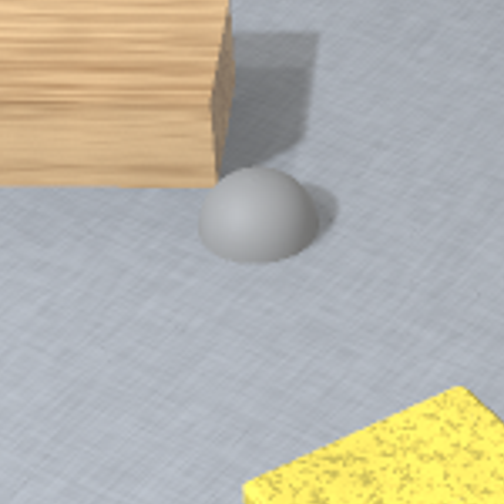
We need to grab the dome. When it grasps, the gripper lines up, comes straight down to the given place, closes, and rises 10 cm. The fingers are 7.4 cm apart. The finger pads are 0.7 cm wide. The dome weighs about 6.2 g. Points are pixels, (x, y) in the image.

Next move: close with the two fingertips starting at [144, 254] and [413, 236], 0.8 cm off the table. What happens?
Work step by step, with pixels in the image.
Way in: clear.
Between the pads: nothing. They close 0.1 cm to the side of it.
Answer: The fingers miss it, and close on air.
